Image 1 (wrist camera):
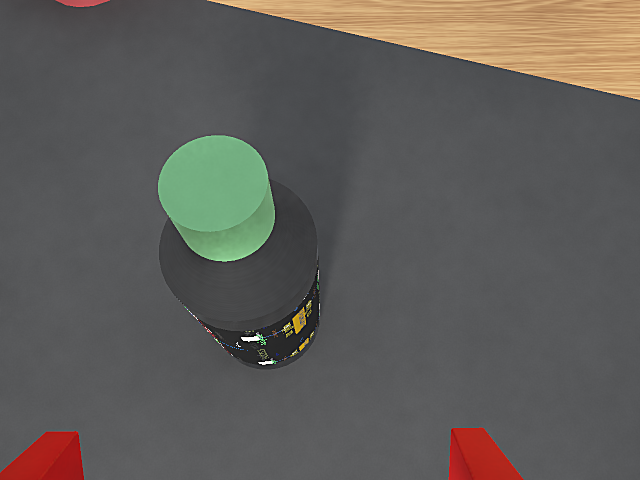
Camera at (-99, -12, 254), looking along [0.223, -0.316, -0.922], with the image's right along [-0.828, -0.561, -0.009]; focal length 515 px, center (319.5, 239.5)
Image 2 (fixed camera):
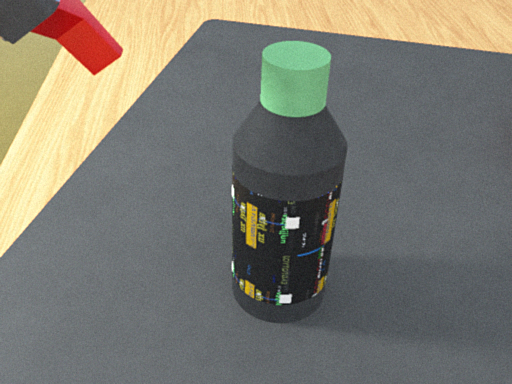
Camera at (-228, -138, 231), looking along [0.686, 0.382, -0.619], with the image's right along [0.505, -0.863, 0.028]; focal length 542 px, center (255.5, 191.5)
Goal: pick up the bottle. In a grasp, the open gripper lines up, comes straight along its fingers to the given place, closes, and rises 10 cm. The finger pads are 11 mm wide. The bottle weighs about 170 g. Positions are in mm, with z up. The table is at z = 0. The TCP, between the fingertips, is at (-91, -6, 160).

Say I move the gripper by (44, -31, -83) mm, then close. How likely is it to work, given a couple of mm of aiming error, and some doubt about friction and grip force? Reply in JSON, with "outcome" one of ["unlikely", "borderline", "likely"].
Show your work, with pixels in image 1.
Open fingertips: (156, 303) and (330, 302)
Their height above the table: 77 mm
Way in: clear.
The fingers overlap it by 25 mm from their tips.
Width at the pads: 47 mm
Once gripped, the pads press on it about 25° from head-on.
Weight: about 170 g
Center of mass: (253, 280)
The pads can hold that.
Answer: {"outcome": "likely"}

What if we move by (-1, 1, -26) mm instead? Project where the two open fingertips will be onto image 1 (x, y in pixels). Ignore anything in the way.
(135, 465) and (425, 463)

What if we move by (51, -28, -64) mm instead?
(116, 285) and (308, 283)
